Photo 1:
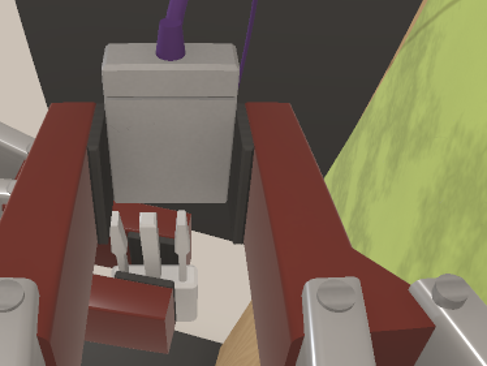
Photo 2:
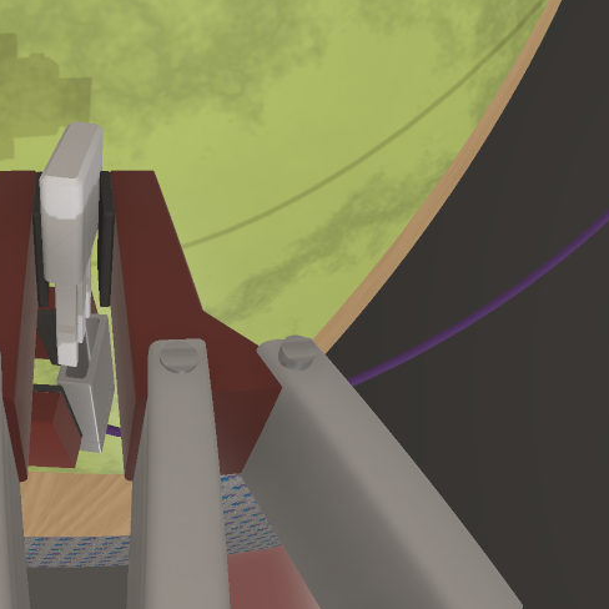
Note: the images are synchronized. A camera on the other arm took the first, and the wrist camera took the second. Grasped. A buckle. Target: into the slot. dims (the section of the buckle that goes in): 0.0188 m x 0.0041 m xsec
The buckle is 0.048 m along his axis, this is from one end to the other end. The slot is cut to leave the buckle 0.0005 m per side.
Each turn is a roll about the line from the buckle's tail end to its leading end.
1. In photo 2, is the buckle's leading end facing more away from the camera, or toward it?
Away
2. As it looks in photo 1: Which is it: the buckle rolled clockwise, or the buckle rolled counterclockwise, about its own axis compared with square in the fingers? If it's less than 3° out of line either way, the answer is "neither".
Counterclockwise
